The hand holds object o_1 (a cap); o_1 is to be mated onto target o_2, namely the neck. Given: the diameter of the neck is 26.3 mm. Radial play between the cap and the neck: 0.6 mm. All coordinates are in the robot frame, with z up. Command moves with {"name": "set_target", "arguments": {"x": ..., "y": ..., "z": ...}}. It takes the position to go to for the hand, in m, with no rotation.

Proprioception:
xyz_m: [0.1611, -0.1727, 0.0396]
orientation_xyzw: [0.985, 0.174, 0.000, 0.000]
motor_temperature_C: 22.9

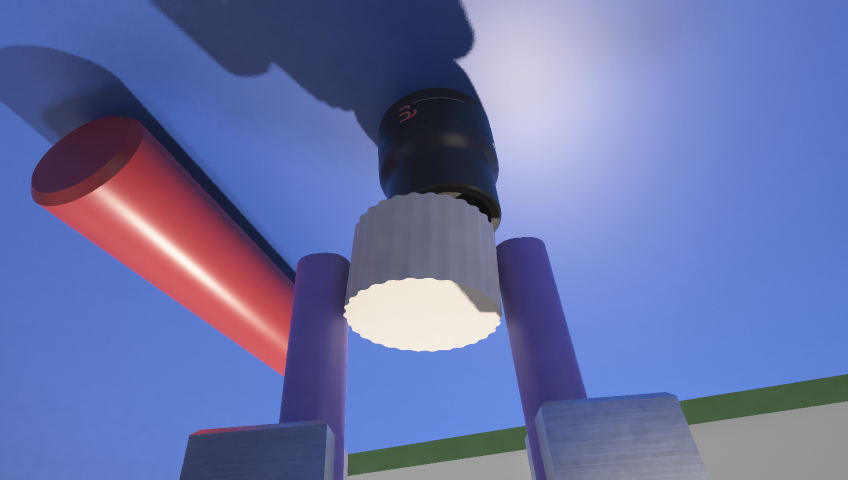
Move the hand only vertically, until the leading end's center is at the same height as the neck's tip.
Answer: {"name": "set_target", "arguments": {"x": 0.1611, "y": -0.1727, "z": 0.0347}}
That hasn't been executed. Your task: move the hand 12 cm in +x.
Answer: {"name": "set_target", "arguments": {"x": 0.2811, "y": -0.1727, "z": 0.0396}}
